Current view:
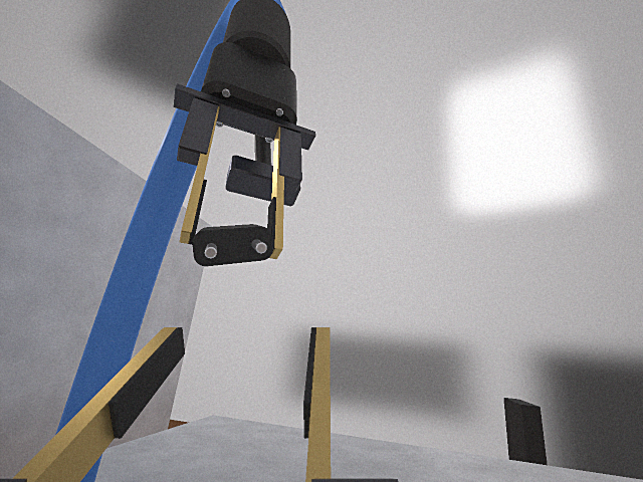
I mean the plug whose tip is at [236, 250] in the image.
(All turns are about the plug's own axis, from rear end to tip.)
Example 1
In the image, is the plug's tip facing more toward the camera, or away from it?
Toward
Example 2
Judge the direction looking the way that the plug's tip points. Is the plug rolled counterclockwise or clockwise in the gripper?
Clockwise
